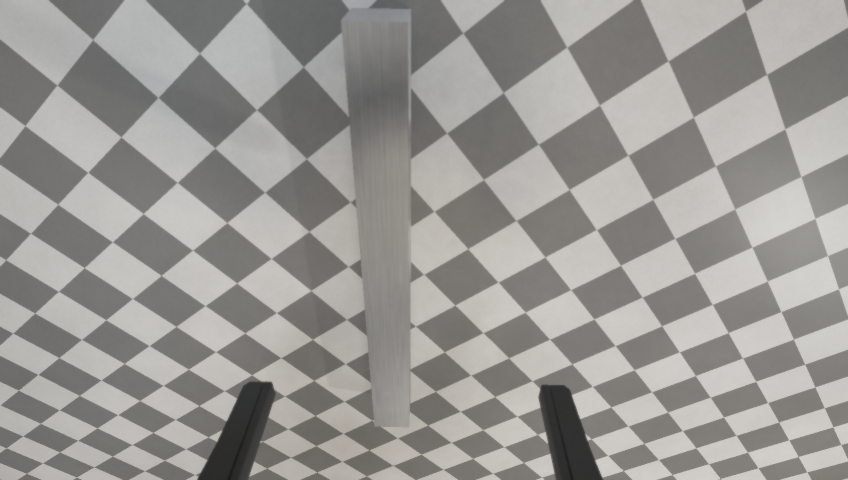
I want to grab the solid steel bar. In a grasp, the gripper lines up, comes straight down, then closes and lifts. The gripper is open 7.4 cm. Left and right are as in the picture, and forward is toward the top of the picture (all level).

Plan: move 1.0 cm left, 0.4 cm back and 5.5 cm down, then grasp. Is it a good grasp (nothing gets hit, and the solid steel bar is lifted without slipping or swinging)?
Yes.

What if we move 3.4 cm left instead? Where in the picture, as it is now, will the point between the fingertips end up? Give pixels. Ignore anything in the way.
(285, 386)
